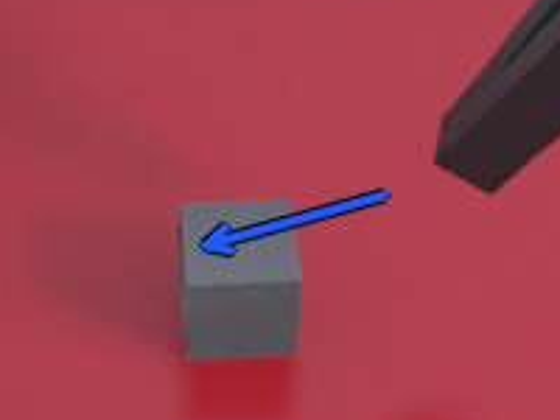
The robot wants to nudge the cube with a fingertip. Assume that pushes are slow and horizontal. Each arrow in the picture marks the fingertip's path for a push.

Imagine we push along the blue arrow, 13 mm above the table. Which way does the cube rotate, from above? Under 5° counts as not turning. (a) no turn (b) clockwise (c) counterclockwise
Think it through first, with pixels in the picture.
The push goes from (383, 195) to (206, 245).
In the picture, it goes mostly left.
The center of mass is at (238, 279). Projected to the push's height, it's at (237, 286).
The push's line passes above the center of mass.
Pushing left, above the center of mass, turns it counterclockwise.
Answer: c
